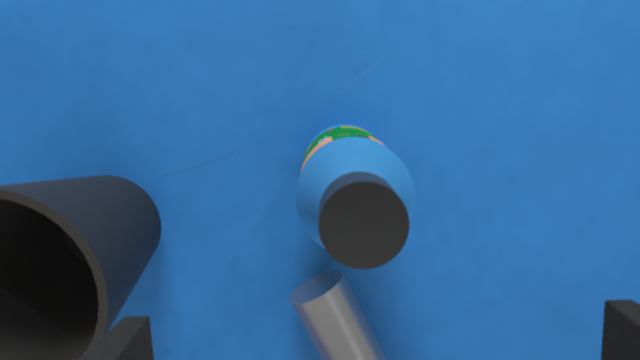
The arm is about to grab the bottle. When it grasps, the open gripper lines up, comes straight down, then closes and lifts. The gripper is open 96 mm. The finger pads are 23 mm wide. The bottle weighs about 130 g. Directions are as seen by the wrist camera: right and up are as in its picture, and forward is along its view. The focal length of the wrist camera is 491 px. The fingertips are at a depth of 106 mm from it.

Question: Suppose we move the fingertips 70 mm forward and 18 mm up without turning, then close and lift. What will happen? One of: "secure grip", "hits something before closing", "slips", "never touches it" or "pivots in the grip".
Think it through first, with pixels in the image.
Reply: Open fingertips: (221, 239) and (489, 230)
Their height above the table: 104 mm
Way in: clear.
The fingers overlap it by 24 mm from their tips.
Width at the pads: 29 mm
Once gripped, the pads press on it about 25° from head-on.
Weight: about 130 g
Center of mass: (350, 183), 7 mm horizontally from the middle of where it's gripped
The pads can hold that.
Answer: secure grip
